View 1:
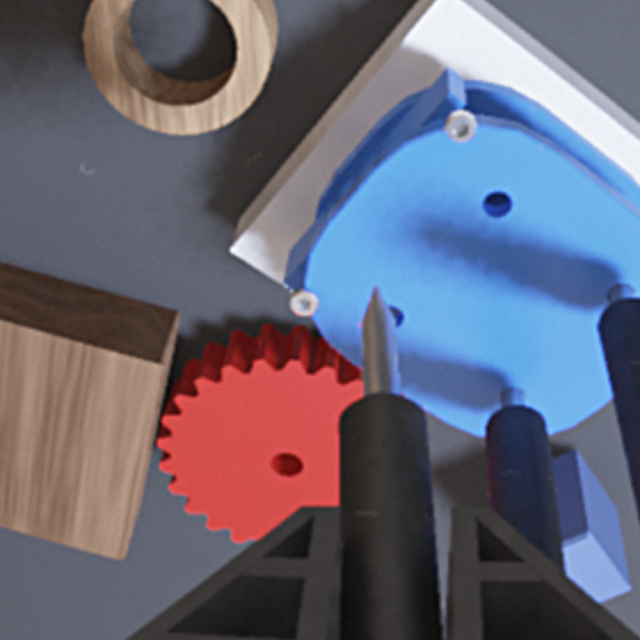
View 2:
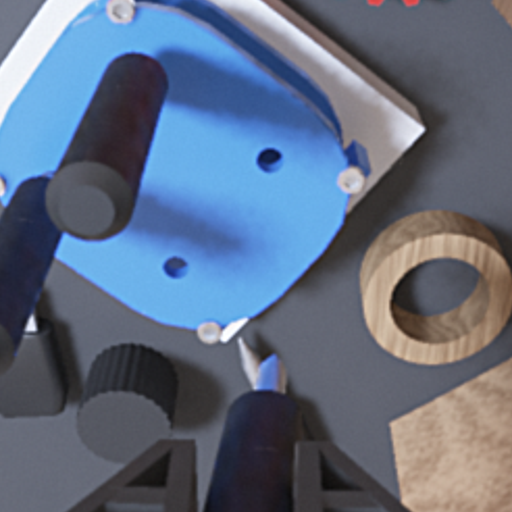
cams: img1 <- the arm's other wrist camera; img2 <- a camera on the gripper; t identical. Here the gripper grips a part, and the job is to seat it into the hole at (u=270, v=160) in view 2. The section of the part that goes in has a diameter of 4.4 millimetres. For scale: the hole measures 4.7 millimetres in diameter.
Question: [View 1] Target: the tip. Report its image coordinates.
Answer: [376, 286]
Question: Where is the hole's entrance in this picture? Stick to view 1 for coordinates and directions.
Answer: [389, 317]
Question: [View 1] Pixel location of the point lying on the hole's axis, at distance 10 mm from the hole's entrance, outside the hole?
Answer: [388, 354]
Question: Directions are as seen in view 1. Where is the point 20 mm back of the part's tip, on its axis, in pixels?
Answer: [381, 405]
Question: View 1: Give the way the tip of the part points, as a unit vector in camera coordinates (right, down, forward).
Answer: [-0.01, -0.64, 0.77]
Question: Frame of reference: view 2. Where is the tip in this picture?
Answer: [275, 356]
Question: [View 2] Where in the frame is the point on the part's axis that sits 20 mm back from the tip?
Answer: [265, 415]
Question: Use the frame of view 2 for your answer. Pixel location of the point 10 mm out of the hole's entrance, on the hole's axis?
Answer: [270, 186]
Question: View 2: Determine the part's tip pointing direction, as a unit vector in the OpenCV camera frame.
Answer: [0.14, -0.22, 0.97]
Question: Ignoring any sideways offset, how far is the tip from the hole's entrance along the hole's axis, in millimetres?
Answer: 24.9 mm
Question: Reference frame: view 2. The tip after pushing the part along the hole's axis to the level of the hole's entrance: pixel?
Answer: [274, 274]
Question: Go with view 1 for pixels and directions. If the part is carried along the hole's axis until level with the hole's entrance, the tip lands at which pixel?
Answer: [382, 196]
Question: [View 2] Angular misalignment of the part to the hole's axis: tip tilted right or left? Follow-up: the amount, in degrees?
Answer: 4° right
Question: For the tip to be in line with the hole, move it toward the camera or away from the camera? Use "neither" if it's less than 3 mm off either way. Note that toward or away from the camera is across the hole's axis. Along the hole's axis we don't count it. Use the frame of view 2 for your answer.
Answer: Toward
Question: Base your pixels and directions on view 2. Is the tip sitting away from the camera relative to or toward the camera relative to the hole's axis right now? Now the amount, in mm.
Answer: 21.9 mm away
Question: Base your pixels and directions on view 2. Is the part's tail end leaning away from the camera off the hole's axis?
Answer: No
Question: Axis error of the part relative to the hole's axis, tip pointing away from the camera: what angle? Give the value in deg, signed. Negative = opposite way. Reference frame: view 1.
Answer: -11
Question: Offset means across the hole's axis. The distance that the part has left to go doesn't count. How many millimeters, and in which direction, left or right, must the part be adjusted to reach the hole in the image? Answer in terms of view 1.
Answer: 2.2 mm, right
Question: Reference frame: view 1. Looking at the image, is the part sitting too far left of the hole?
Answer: Yes
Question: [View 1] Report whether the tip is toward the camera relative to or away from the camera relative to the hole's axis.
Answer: Toward
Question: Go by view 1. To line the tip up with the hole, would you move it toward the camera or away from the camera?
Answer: Away
